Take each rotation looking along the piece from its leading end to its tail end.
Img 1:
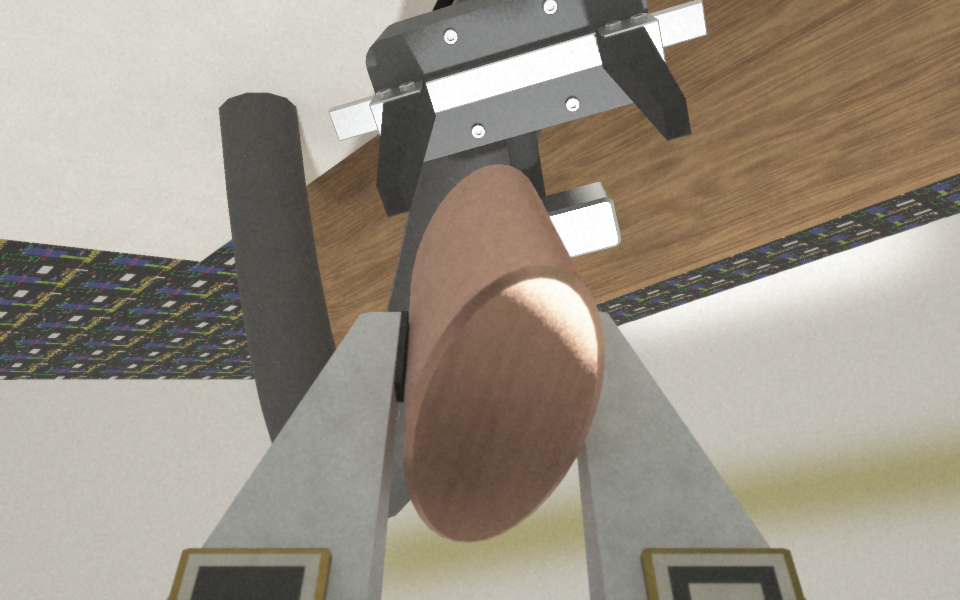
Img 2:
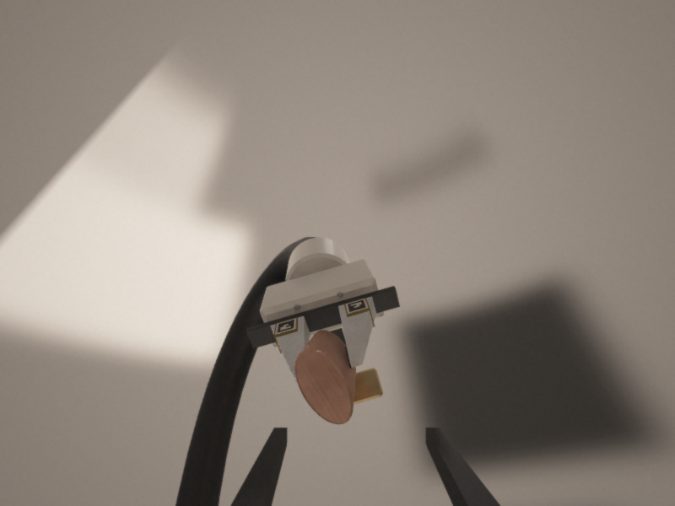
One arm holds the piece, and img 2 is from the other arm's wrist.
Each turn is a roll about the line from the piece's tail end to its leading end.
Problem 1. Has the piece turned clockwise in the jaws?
No
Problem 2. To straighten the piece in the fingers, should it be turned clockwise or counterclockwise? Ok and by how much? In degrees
Clockwise, 17.4°
